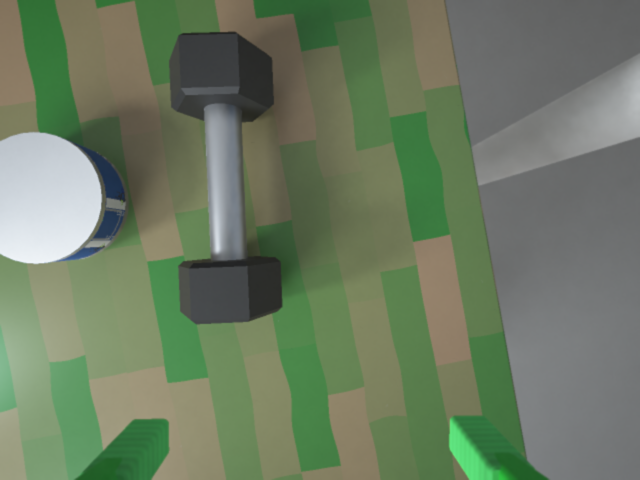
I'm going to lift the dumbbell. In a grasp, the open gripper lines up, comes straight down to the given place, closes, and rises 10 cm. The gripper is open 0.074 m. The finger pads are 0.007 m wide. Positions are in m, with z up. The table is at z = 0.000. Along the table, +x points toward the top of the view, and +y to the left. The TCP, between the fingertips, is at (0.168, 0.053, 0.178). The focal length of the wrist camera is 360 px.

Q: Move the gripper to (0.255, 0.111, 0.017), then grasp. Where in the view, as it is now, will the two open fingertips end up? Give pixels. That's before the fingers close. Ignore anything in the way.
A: (175, 188) and (280, 189)

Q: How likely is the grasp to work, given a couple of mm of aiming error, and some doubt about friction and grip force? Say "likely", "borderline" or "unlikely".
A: likely

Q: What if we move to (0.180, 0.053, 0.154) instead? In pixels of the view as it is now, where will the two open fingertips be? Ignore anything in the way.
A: (198, 361) and (421, 359)

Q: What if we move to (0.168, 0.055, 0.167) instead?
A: (178, 415) and (429, 413)
